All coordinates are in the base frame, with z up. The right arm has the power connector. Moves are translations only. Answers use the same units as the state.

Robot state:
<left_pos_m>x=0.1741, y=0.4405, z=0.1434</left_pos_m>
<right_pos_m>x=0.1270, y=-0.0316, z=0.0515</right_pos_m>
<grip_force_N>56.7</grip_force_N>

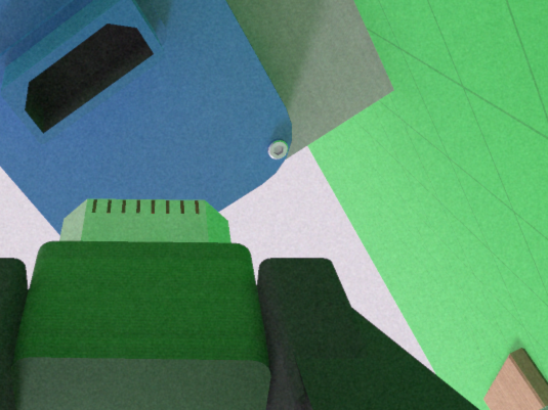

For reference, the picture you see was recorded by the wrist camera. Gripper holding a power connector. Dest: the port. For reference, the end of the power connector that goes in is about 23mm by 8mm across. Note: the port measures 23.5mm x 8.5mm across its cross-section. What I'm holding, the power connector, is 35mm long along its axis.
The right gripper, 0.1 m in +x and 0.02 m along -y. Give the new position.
x=0.2270, y=-0.0516, z=0.0515
